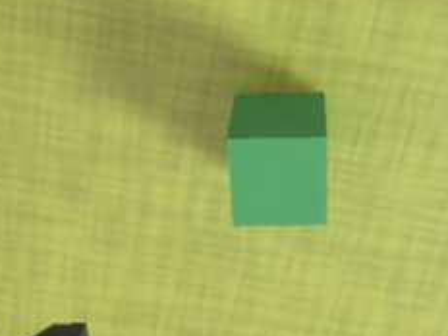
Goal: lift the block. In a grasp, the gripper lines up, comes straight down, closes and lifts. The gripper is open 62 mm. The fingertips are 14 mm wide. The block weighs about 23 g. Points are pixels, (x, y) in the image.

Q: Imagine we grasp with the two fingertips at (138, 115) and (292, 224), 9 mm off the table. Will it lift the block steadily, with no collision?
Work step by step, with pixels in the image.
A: Way in: clear.
The fingers overlap it by 21 mm from their tips.
They meet a corner or a slope.
That's too steep for friction to hold.
Answer: No
